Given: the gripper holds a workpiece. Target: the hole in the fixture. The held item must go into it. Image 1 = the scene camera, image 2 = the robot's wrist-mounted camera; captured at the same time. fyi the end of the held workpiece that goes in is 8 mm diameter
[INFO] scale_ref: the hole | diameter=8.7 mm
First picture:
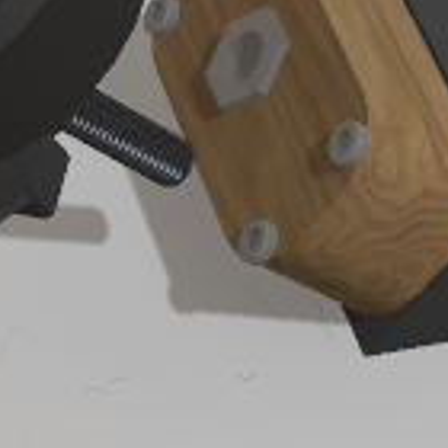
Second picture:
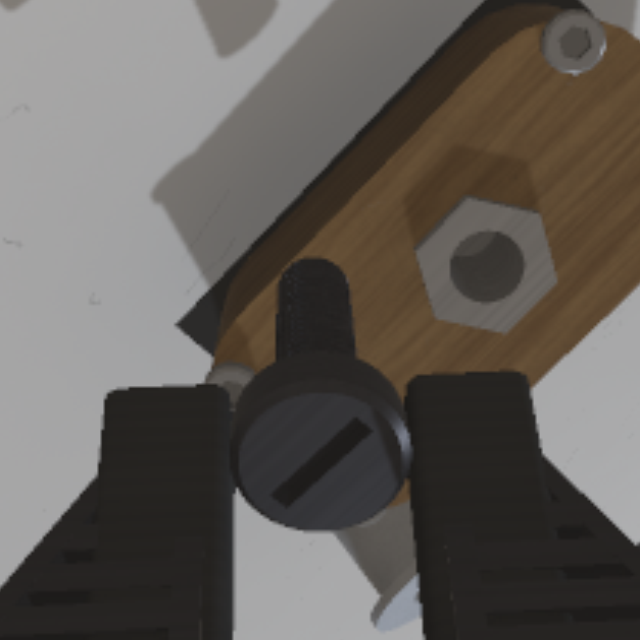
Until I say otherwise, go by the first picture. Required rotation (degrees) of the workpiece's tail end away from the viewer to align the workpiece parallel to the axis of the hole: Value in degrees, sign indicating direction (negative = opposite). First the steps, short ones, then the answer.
If it were straight, the workpiece would be seen about 56° from end-on
It's seen about 48° from end-on
Its tail end leans 56 - 48 = 8° toward the viewer, so its leading end points away from the viewer
Answer: 8
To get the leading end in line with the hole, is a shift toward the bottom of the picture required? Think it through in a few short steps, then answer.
Leading end at (176, 164), hole at (242, 57)
Gap along the axis ≈ 6.5 mm
Pushed straight in, it lands at (208, 179)
Its miss has a component of 125.4 px toward the bottom of the picture
Scale that way ≈ 6.61 px/mm
Offset = 125.4 / 6.61 = 19.0 mm
Answer: no
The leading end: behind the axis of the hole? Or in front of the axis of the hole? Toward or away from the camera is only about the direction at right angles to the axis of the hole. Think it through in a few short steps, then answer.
The first picture: leading end at (176, 164), hole at (242, 57)
The second picture: leading end at (313, 288), hole at (487, 267)
Let g be the gap along the axis, d the offset away from the first picture's camera, and s the offset downward in the first picture
s ≈ 19.0 mm
In the first picture it looks 1.5 mm out along the axis: 0.82 g + 0.57 d - 0.01 s = 1.5
In the second picture it looks -7.0 mm out along the axis: 0.32 g - 0.65 d - 0.69 s = -7.0
Solving: g = 6.4 mm, d = -6.2 mm
Answer: in front
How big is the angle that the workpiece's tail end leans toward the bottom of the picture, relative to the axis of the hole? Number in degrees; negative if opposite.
-3
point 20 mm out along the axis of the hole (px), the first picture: (144, 6)
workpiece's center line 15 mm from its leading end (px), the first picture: (110, 127)
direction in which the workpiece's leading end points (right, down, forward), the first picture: [0.67, 0.36, 0.65]
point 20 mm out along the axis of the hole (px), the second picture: (518, 323)
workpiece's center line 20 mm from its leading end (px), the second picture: (317, 379)
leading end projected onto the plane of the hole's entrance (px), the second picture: (312, 271)
